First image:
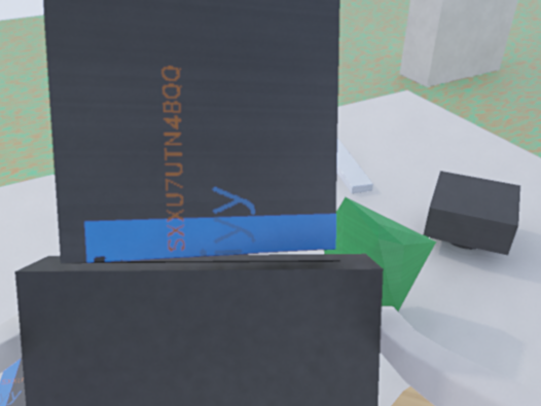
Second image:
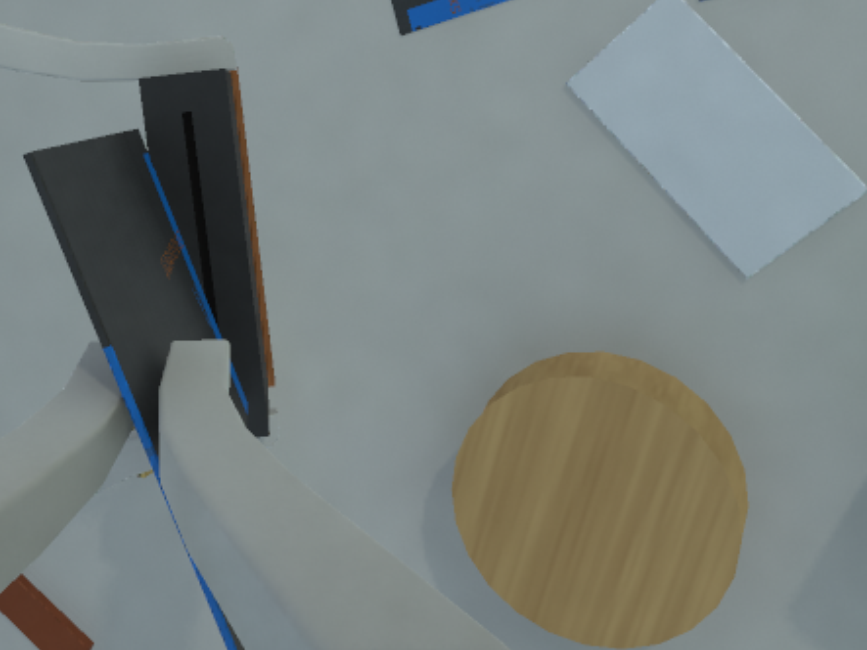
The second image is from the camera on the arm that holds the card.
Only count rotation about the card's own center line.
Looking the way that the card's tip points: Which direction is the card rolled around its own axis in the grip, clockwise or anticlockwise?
anticlockwise

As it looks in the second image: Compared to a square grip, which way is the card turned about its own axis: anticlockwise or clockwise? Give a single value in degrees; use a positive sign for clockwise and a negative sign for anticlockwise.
-21

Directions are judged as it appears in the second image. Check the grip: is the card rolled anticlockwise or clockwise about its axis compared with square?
anticlockwise

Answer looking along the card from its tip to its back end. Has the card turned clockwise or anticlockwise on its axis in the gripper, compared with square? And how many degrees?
21° clockwise

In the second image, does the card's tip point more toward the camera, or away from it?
away
